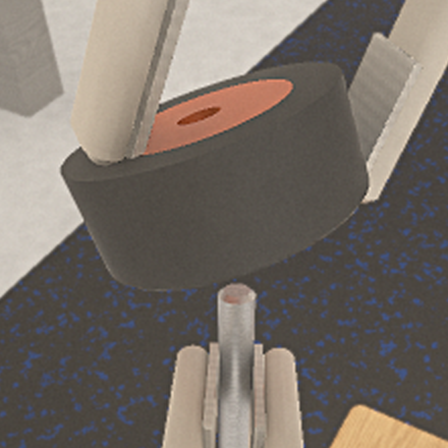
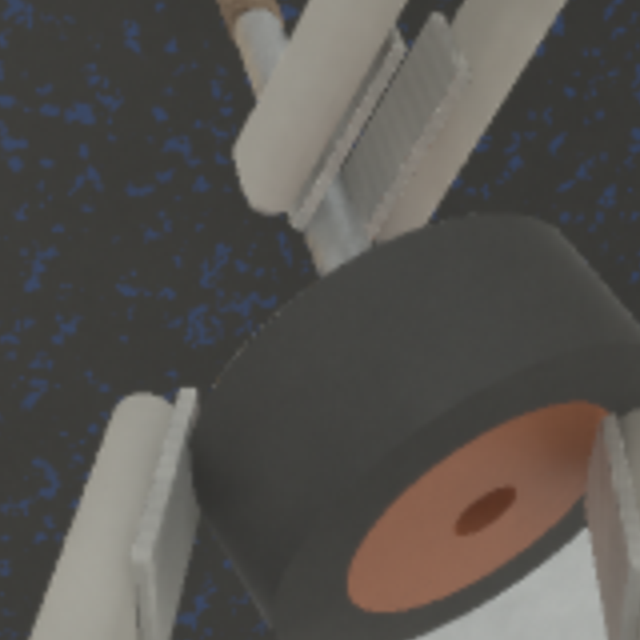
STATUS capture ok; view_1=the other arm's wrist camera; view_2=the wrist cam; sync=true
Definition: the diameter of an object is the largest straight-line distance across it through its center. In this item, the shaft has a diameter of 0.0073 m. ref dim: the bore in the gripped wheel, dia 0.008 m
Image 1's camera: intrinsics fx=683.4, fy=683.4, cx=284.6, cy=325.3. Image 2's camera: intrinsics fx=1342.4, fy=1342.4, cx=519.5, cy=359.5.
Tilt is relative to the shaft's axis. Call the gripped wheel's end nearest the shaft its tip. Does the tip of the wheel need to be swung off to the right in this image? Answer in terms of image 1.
No.

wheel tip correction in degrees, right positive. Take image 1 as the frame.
-20

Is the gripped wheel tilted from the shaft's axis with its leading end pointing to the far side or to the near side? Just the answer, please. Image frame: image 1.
Near side
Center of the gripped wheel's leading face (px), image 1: [237, 219]
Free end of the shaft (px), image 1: [236, 290]
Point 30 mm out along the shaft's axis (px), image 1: [239, 140]
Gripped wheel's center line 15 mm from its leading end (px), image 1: [209, 142]
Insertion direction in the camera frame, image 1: [-0.05, 0.83, 0.55]
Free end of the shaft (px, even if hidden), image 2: [358, 295]
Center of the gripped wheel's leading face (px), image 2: [390, 377]
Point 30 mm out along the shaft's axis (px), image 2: [425, 470]
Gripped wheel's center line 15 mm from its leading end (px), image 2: [461, 477]
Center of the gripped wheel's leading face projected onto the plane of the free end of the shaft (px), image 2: [359, 295]
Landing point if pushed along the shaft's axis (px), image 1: [236, 290]
